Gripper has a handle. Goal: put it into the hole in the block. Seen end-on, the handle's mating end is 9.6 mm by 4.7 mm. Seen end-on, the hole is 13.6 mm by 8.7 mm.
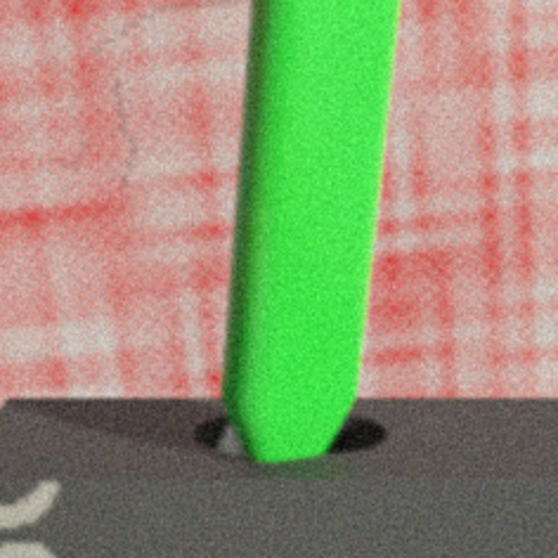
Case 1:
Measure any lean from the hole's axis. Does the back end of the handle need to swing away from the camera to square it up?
Yes
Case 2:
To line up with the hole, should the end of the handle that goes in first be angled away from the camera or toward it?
toward
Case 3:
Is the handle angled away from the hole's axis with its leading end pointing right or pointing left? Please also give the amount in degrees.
left, 5°
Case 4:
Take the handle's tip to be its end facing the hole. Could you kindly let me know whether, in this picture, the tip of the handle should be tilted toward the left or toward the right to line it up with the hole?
The tip should be tilted toward the right.
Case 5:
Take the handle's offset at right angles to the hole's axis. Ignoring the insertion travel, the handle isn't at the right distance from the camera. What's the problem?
It's too close to the camera.
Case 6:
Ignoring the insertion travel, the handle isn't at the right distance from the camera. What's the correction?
Move it farther from the camera.
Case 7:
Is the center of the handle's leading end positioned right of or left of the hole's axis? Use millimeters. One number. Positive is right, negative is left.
-0.4
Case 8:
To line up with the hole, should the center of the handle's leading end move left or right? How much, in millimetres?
right, 0.4 mm
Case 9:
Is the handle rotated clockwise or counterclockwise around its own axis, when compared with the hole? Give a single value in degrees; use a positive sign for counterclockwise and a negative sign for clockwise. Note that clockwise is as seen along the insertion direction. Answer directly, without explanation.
+30
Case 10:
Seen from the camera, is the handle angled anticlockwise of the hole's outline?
Yes
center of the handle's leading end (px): (284, 449)
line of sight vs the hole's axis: 71°
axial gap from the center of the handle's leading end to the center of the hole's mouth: 0.4 mm
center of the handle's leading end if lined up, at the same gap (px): (290, 427)
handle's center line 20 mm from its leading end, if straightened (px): (283, 144)
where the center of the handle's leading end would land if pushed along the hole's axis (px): (284, 455)
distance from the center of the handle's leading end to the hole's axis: 4.5 mm
